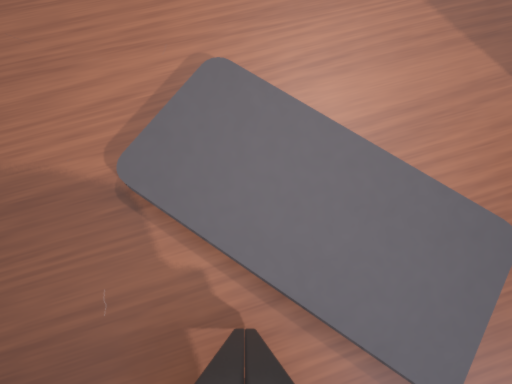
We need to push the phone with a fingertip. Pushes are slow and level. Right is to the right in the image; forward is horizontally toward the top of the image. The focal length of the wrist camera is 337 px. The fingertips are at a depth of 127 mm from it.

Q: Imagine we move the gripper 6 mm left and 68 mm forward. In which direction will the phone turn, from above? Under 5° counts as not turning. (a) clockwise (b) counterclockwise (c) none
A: a
